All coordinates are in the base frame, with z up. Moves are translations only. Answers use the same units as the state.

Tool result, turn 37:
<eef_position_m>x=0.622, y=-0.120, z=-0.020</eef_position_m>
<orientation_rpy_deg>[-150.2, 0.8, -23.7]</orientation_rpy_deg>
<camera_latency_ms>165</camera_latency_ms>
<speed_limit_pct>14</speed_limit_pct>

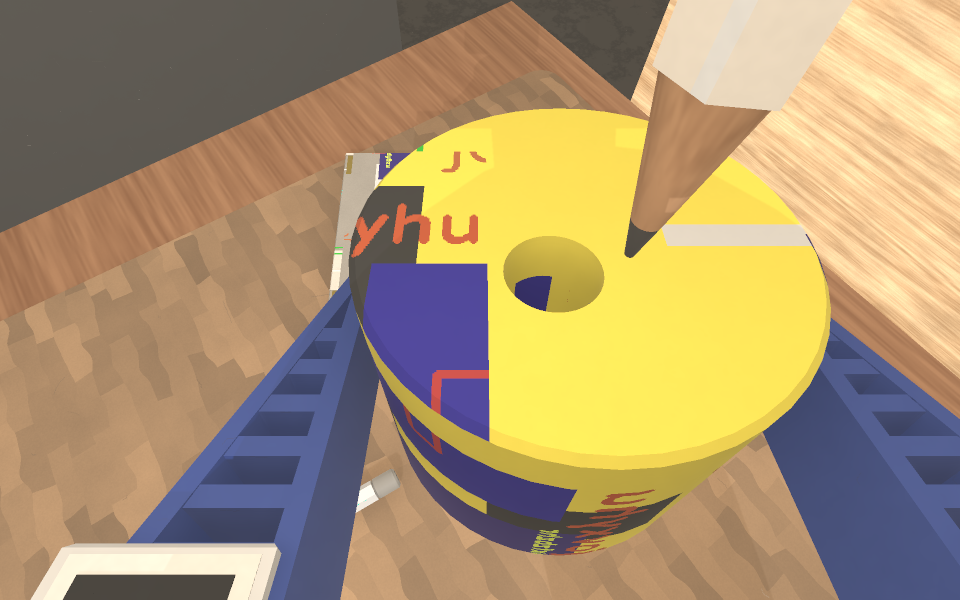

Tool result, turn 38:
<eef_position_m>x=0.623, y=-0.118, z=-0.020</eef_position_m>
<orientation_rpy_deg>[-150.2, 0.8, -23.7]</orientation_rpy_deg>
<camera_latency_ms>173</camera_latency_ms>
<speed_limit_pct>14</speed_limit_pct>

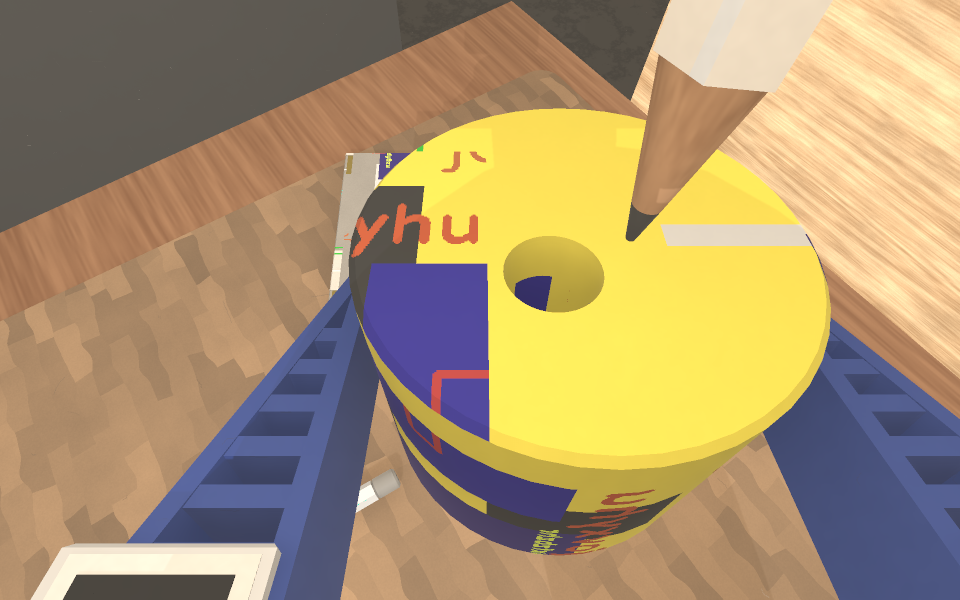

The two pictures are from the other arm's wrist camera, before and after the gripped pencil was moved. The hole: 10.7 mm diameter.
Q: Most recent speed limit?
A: 14%
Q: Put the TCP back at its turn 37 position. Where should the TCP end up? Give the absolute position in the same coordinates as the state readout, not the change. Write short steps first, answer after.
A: Now at x=0.623, y=-0.118, z=-0.020
Move by x=-0.001, y=-0.002, z=0.000
x: 0.623 - 0.001 = 0.622
y: -0.118 - 0.002 = -0.120
z: -0.020 + 0.000 = -0.020
Final answer: x=0.622, y=-0.120, z=-0.020
